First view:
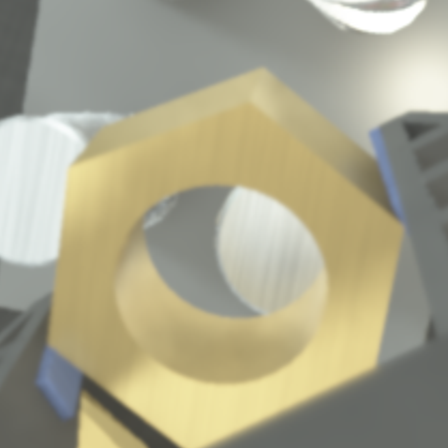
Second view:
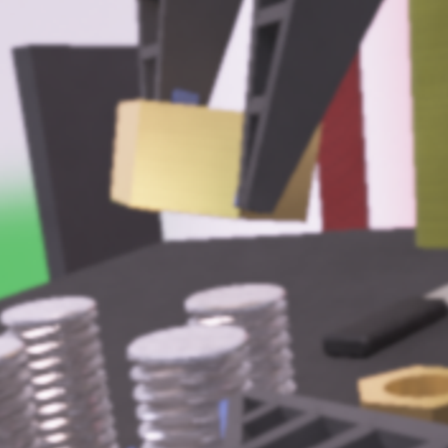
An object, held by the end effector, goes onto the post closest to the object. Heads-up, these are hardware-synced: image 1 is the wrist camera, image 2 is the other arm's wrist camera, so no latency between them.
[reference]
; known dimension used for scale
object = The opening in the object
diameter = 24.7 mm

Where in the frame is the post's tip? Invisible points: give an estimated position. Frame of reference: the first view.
[291, 244]
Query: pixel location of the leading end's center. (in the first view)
[236, 231]
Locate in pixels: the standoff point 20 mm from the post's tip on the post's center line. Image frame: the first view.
[275, 261]
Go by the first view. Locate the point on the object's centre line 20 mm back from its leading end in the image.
[220, 286]
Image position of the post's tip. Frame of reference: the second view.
[235, 294]
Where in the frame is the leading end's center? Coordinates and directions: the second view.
[207, 211]
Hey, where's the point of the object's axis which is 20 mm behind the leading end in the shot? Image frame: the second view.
[217, 115]
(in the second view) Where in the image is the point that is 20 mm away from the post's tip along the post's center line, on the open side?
[225, 206]
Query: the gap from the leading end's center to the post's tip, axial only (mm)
19.9 mm
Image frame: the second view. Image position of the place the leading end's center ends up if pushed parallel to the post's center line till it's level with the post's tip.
[217, 301]
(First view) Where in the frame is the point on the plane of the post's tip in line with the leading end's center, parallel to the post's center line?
[257, 218]
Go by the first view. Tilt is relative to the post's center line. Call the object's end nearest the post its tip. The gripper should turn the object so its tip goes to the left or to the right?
So the tip goes to the right.
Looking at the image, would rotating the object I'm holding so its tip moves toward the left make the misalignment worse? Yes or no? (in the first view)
Yes
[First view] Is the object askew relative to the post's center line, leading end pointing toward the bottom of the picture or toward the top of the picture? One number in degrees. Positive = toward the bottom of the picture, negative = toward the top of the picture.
-13
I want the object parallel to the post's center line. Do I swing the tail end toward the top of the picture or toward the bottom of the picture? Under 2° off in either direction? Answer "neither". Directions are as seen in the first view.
Up
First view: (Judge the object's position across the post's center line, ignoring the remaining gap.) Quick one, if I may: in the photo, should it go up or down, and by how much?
Down, 3.9 mm
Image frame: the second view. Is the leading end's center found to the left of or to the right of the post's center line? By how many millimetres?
Left, 4.2 mm
